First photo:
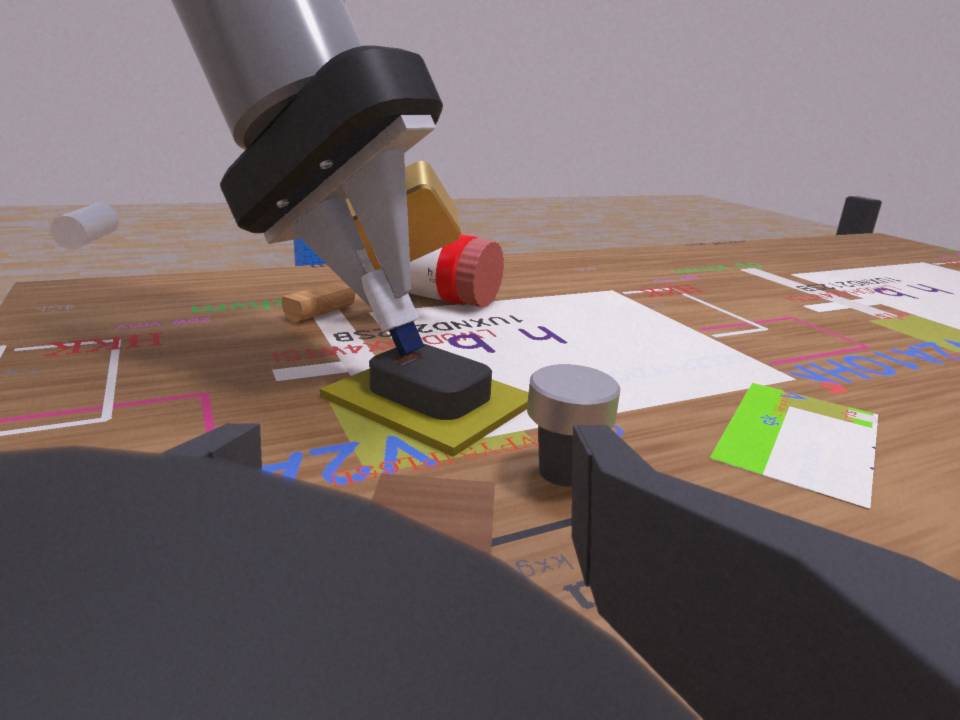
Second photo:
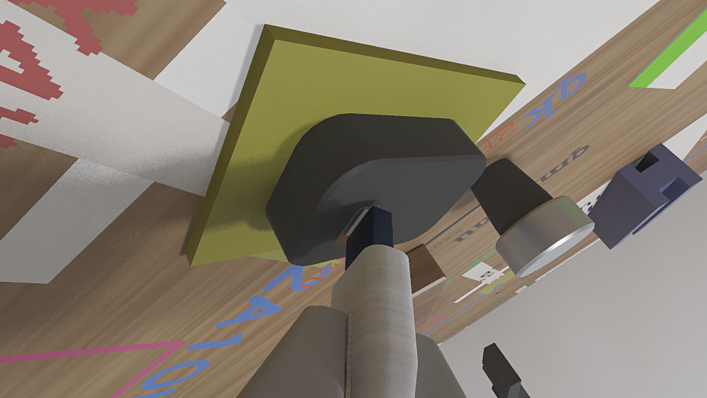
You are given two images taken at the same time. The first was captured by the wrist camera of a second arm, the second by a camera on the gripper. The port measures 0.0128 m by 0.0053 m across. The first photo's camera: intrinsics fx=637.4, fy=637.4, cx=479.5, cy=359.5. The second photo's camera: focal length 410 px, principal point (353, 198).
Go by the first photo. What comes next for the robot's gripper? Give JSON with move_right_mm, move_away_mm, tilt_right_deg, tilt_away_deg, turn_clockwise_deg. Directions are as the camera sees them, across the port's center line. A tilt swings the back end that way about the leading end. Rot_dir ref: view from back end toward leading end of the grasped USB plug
{"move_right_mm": -2.1, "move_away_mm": -2.7, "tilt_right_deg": 25, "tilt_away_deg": -24, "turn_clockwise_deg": 0}
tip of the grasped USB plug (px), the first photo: (412, 351)
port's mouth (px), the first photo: (407, 359)
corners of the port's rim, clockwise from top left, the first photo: (392, 362), (412, 353), (422, 356), (401, 365)
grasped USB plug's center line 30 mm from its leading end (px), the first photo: (384, 287)
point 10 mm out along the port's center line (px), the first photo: (407, 337)
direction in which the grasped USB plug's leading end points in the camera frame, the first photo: [0.40, 0.91, 0.04]
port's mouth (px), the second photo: (355, 226)
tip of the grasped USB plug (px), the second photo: (368, 226)
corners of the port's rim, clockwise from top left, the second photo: (359, 208), (378, 206), (351, 241), (333, 245)
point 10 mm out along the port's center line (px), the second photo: (378, 264)
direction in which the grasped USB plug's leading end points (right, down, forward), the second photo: [0.03, -0.69, 0.73]
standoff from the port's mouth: 2.7 mm
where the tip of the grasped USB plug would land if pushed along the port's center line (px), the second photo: (361, 216)
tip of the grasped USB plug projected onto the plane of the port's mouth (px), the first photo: (412, 357)
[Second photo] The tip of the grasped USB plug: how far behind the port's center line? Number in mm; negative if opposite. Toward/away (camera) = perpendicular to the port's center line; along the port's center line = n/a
-2.6
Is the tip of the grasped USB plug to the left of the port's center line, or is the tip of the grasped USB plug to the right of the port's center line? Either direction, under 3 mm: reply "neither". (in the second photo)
neither
